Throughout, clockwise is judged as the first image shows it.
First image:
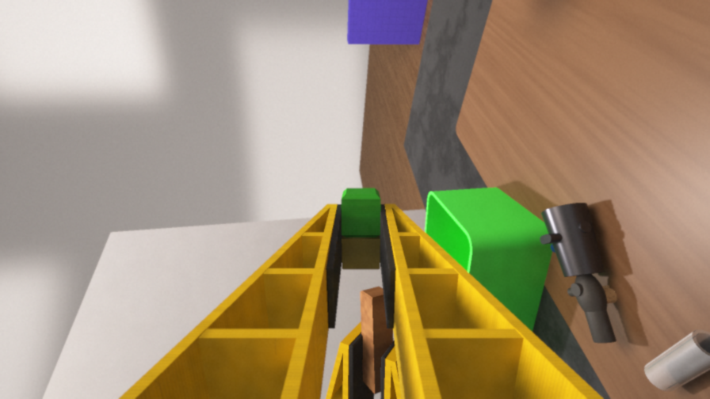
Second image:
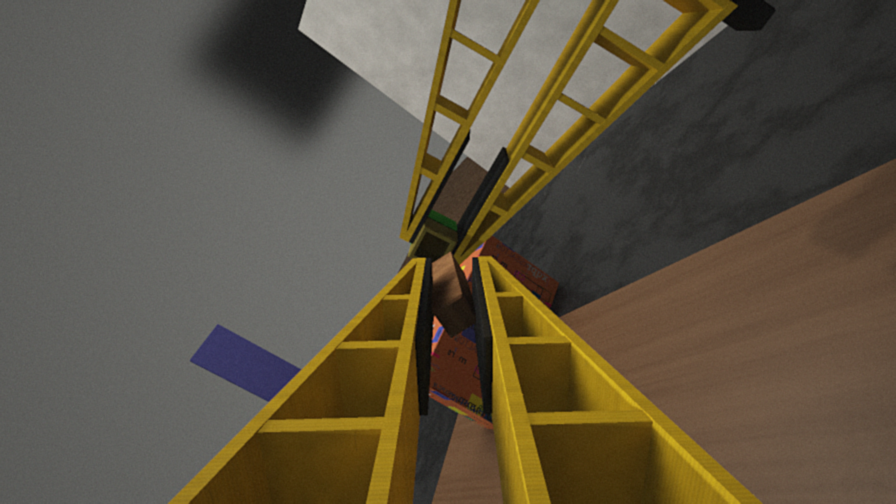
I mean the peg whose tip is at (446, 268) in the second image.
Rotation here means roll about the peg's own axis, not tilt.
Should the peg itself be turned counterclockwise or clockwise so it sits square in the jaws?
Counterclockwise
